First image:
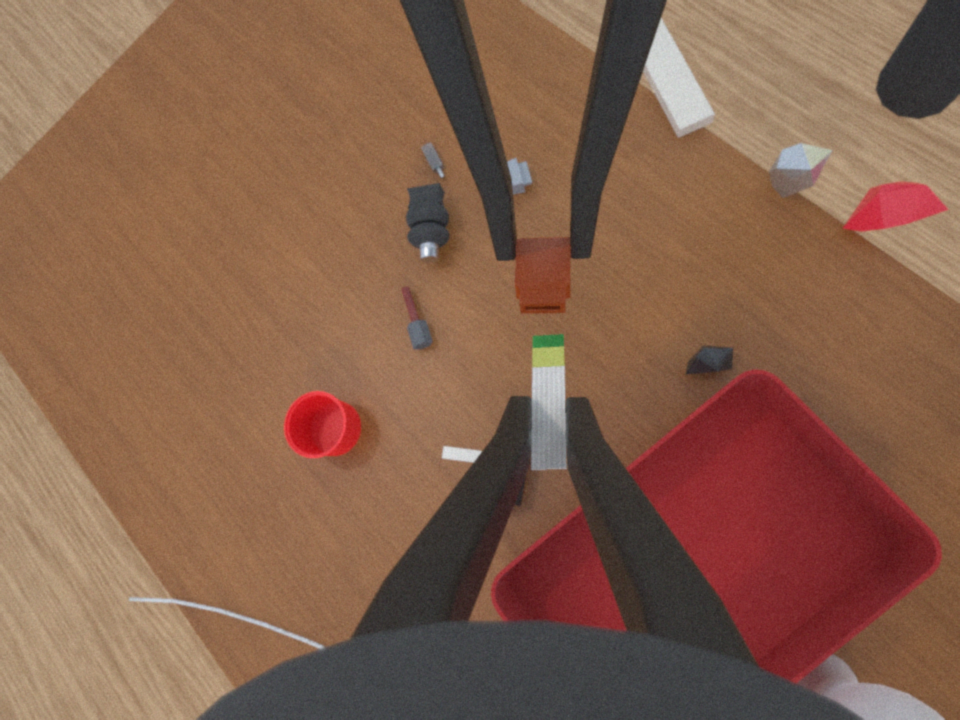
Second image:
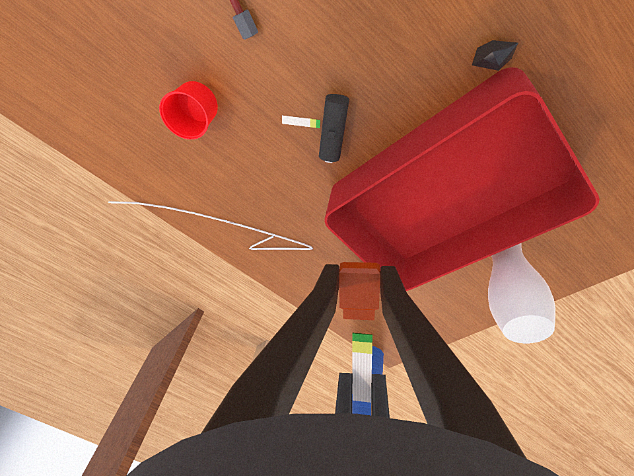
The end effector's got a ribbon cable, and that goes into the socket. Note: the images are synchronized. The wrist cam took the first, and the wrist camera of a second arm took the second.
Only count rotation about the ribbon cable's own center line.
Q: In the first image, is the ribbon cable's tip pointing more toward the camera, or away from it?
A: away
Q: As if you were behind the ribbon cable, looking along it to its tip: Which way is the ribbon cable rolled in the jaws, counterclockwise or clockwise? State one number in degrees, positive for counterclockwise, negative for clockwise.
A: 5.9
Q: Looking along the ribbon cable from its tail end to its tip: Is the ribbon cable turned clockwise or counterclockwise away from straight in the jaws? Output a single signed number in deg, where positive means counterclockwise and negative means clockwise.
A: 5.9
